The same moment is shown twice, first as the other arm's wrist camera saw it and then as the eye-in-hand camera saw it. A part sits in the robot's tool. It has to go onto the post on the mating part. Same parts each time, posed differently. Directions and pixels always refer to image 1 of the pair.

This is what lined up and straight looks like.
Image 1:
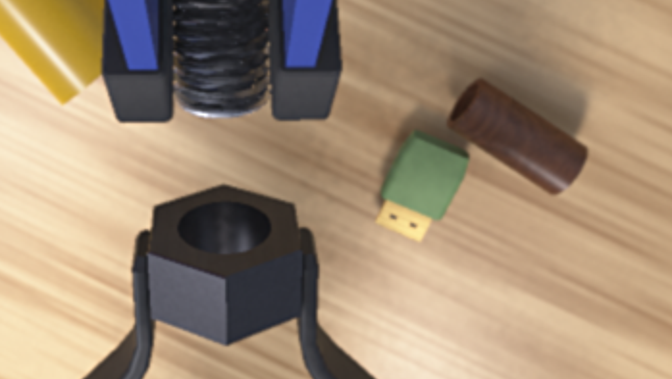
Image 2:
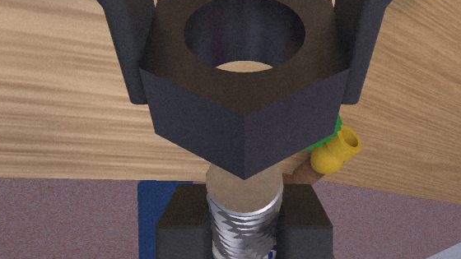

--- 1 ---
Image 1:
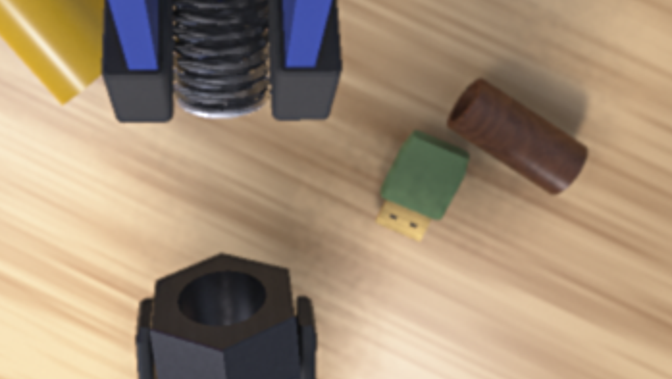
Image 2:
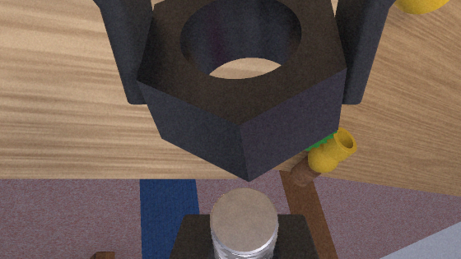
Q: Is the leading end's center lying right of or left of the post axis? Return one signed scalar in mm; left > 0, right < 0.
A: 1

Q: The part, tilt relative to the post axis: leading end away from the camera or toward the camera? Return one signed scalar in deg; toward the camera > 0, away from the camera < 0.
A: -1

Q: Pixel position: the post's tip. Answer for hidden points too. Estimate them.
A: (222, 98)

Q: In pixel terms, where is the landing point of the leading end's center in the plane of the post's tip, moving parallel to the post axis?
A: (217, 92)
